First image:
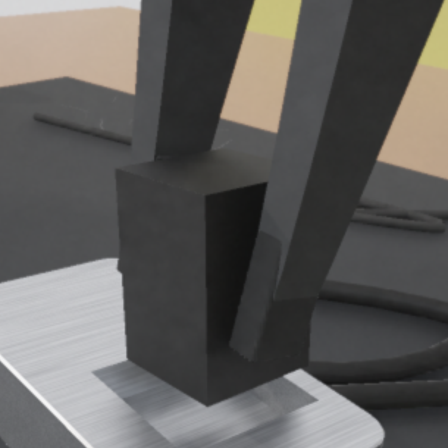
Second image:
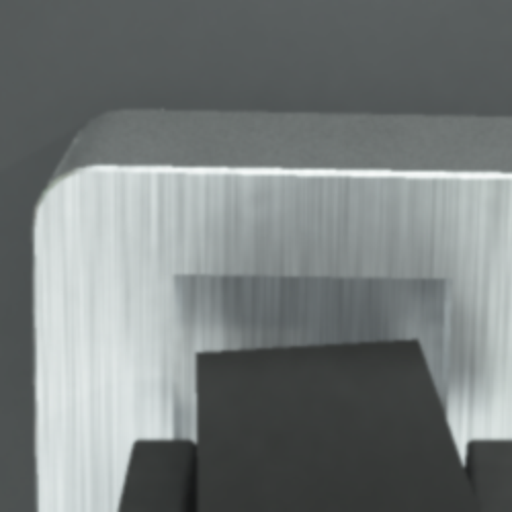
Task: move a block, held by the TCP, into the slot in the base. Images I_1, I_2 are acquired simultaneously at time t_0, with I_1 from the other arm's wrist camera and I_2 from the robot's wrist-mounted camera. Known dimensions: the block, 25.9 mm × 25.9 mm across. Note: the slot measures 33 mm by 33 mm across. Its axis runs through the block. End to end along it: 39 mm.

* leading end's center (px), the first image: [216, 362]
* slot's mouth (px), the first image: [203, 385]
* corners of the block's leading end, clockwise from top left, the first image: [126, 359], [224, 325], [308, 365], [207, 407]
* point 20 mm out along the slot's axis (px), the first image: [210, 296]
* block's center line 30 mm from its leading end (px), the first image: [215, 216]
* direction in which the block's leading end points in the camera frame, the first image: [0.01, 0.89, 0.45]
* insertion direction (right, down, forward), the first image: [-0.06, 0.85, 0.52]
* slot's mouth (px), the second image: [310, 406]
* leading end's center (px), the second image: [308, 449]
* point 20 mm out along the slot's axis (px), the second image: [305, 500]
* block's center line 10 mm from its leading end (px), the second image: [316, 496]
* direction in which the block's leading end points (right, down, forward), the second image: [-0.13, -0.16, 0.98]
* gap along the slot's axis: 4.6 mm
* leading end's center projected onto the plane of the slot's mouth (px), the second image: [309, 428]
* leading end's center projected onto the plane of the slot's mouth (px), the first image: [214, 381]
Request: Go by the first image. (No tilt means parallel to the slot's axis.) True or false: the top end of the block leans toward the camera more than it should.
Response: False
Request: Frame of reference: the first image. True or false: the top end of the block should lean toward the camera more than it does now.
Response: True
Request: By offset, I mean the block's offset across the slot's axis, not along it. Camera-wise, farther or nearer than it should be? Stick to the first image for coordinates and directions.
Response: Farther
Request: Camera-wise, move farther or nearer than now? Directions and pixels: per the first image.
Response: Nearer
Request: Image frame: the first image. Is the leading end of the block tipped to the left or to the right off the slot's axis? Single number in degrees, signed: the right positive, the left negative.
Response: 4.4
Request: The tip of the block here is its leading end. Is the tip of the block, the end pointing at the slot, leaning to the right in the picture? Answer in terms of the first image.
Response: Yes
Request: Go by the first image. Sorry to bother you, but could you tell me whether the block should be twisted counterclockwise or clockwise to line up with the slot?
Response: Clockwise
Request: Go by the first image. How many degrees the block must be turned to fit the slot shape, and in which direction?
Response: 1.5° clockwise
